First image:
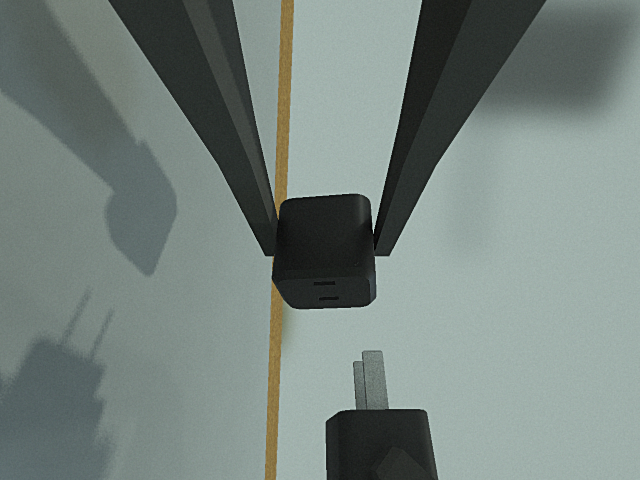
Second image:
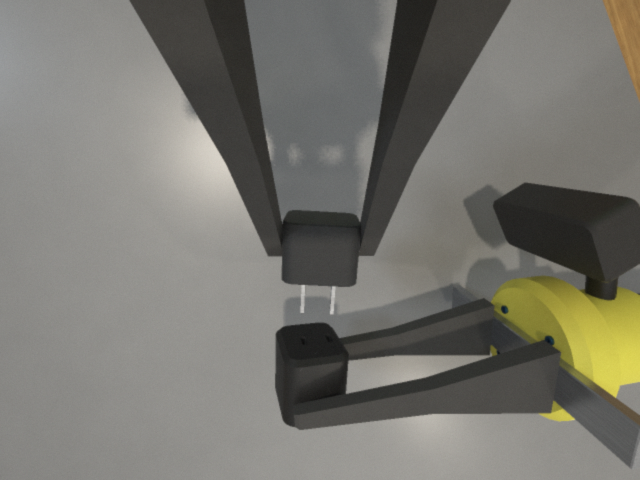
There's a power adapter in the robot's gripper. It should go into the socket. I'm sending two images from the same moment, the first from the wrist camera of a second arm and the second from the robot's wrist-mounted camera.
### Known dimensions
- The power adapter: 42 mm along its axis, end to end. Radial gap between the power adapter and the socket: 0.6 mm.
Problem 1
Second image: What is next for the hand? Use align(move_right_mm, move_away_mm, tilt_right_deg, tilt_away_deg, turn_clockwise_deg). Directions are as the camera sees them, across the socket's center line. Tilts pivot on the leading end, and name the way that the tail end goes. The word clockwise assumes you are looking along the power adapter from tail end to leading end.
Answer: align(0.3, 13.8, -1, 2, -16)
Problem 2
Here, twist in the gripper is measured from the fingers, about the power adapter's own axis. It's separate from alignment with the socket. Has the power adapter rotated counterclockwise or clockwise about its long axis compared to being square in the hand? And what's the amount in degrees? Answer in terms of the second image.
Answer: 0°
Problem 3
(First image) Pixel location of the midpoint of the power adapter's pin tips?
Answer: (366, 356)
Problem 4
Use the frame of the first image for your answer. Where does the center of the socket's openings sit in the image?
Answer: (326, 291)
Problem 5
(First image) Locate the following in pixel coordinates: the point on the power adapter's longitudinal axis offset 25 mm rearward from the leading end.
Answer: (374, 445)
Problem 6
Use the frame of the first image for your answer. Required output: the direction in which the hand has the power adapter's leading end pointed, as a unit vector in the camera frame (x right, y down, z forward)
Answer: [-0.02, -0.84, 0.55]
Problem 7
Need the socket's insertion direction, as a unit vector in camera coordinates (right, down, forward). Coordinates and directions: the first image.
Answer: [0.01, -0.84, 0.54]
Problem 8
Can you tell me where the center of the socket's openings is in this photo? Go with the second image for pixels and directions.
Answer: (316, 339)
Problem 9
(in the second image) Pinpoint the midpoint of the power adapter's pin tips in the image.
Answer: (317, 311)
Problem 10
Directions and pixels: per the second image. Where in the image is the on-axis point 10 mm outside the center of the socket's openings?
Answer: (317, 320)
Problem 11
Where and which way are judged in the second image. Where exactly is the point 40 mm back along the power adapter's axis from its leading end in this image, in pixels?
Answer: (322, 222)
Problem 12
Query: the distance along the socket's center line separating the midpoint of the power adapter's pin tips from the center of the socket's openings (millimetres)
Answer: 22 mm
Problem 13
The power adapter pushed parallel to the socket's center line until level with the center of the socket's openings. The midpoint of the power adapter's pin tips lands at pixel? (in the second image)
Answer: (315, 355)
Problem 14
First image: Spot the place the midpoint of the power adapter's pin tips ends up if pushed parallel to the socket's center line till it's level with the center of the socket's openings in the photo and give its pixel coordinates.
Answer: (363, 294)
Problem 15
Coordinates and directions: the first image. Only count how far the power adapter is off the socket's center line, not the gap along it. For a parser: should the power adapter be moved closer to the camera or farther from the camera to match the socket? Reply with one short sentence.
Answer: It should be moved closer to the camera.
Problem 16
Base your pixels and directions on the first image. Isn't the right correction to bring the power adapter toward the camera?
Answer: Yes
